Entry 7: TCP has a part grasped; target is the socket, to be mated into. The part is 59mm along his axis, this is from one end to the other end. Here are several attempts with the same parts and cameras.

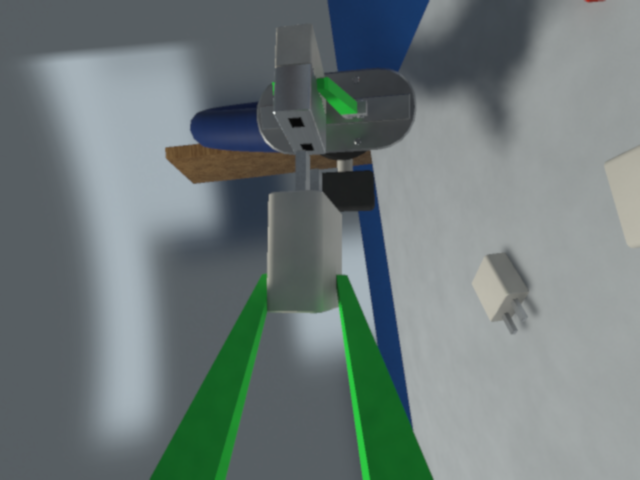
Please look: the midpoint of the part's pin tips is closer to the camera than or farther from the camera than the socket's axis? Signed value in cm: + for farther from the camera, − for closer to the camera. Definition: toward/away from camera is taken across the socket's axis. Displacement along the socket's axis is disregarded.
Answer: -0.1
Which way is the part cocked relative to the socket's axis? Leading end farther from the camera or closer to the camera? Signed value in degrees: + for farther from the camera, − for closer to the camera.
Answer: -3.9
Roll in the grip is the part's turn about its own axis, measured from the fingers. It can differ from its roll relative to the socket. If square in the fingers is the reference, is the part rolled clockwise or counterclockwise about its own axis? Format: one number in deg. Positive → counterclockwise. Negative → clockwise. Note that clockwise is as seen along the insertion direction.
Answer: 14.0
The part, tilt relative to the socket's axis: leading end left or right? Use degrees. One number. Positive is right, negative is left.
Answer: -0.7
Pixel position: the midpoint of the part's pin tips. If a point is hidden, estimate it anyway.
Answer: (310, 162)
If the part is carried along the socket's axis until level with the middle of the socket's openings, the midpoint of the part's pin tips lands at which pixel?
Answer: (310, 135)
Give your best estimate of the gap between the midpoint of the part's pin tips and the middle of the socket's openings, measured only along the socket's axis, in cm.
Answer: 1.2

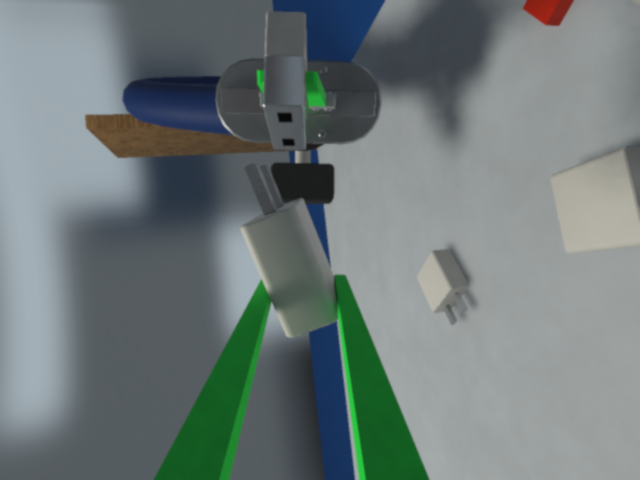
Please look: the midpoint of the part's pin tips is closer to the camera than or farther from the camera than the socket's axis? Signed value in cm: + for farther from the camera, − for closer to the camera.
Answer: -0.5
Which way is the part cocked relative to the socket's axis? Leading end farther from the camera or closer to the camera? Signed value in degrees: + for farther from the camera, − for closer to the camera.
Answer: -15.5
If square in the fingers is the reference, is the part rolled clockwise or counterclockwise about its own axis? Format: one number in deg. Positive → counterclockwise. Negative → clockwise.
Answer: 2.1
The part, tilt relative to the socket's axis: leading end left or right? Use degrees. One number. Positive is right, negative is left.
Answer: -24.3
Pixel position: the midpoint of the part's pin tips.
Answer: (257, 165)
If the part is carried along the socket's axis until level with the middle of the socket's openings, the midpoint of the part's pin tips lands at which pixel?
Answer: (258, 122)
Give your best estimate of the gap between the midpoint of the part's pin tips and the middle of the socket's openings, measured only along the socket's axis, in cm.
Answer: 1.7

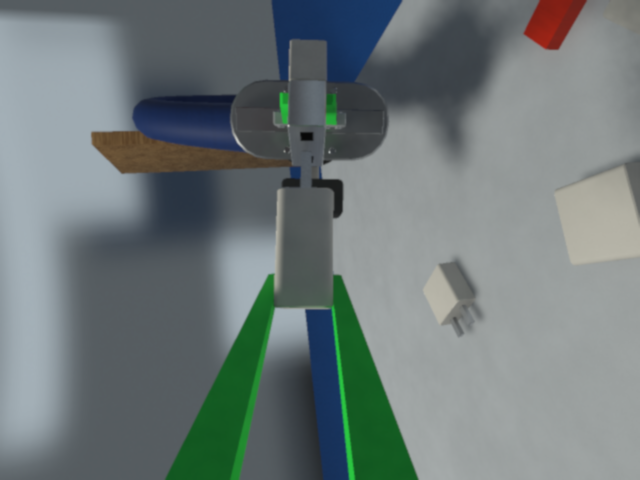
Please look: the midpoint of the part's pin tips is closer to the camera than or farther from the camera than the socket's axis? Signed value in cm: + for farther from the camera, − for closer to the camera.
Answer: 0.0
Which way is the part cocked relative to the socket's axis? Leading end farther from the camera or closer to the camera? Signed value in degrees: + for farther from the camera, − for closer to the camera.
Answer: 0.0
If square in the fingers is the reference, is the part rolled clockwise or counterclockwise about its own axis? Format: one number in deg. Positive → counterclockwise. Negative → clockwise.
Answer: 0.0
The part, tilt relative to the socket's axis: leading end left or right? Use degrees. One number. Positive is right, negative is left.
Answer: 0.0
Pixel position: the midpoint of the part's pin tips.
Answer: (306, 164)
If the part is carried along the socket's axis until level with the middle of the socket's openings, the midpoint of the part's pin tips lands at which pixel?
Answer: (307, 148)
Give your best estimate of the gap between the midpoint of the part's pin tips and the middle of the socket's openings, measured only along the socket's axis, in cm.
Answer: 0.7

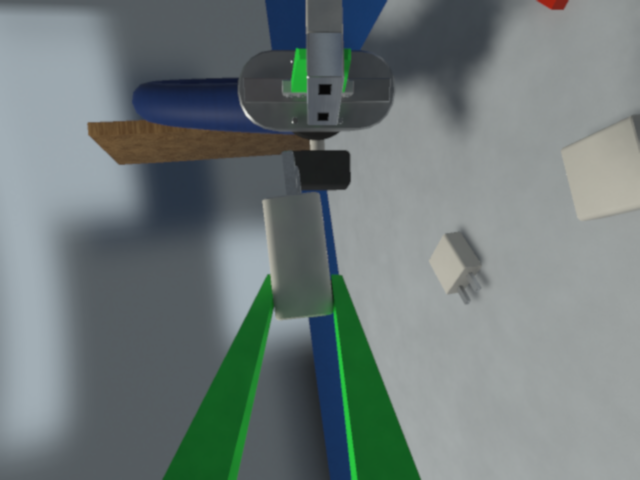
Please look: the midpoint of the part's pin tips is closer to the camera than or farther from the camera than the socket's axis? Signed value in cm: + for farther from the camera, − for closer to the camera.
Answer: -0.7
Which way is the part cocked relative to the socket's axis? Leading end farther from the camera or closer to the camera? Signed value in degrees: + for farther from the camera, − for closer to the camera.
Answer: -6.1
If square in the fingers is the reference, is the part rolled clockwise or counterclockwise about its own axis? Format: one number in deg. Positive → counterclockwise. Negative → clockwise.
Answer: 2.8
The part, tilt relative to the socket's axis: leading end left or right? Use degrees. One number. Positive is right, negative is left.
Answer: -6.0
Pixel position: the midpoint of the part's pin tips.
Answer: (290, 161)
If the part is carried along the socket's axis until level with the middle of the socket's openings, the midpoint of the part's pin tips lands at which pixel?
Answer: (290, 95)
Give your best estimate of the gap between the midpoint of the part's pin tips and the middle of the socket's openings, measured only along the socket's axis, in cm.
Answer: 2.9

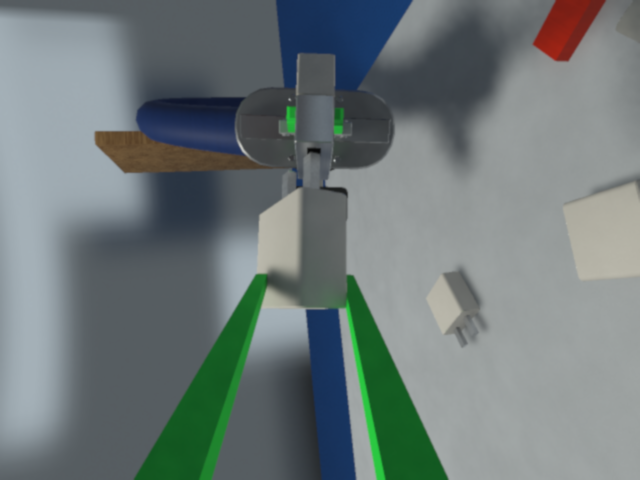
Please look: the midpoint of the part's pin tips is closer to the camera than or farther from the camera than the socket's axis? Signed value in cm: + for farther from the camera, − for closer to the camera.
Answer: 0.1
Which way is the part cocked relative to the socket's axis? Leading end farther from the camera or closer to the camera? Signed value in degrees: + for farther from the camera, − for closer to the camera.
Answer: 0.0
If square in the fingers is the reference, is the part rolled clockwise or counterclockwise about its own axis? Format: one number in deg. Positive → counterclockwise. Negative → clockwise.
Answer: -26.7
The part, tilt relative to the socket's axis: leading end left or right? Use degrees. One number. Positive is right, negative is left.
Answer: -0.7
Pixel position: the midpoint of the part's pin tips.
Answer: (299, 164)
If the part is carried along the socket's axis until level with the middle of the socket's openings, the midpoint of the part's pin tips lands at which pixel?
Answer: (299, 164)
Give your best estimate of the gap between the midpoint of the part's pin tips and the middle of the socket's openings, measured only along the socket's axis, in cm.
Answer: 0.0
